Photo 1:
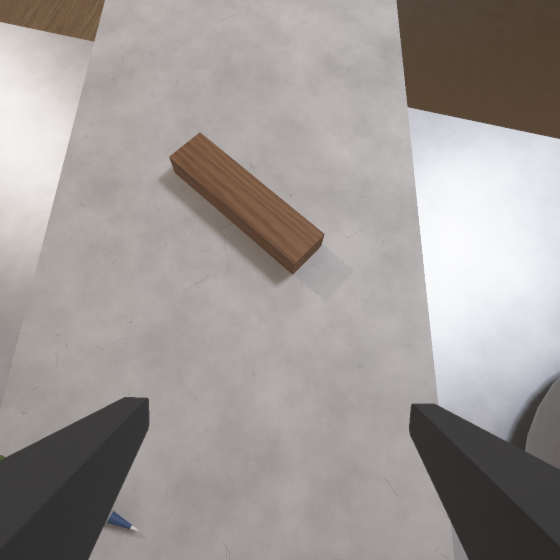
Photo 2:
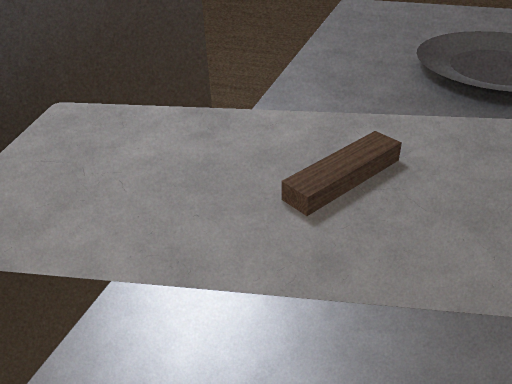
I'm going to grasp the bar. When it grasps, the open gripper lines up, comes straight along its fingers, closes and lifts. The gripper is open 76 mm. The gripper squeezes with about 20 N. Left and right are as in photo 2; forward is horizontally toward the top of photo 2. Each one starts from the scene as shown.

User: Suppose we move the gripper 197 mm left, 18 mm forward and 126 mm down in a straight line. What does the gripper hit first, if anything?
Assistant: Nothing

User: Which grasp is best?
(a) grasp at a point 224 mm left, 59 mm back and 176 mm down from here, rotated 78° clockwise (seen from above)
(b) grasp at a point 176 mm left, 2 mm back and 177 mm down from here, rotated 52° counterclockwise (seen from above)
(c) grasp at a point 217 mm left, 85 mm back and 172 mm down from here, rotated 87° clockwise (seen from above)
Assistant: (b)

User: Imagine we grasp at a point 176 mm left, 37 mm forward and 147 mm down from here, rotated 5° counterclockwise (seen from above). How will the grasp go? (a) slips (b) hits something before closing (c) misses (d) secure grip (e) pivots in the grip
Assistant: c
